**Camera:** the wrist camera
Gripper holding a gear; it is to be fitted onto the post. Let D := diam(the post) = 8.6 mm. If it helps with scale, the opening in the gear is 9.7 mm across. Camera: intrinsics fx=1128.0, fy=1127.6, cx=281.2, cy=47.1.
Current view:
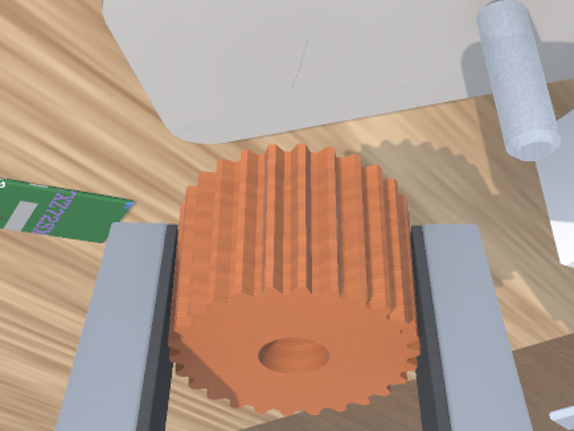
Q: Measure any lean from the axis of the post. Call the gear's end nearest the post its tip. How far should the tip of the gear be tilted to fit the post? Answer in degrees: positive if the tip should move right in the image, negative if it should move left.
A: -4°

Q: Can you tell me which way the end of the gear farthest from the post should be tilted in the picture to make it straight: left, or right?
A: Right

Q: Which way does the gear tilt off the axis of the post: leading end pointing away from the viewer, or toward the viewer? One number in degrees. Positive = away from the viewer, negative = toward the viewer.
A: 9
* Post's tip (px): [535, 151]
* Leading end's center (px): [294, 216]
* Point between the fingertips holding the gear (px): [294, 258]
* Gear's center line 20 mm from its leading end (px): [293, 335]
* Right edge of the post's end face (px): [554, 148]
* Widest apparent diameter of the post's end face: 38 px
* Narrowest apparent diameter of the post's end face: 18 px
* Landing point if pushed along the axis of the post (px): [289, 170]
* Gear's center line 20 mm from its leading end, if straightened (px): [306, 344]
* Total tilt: 10 degrees
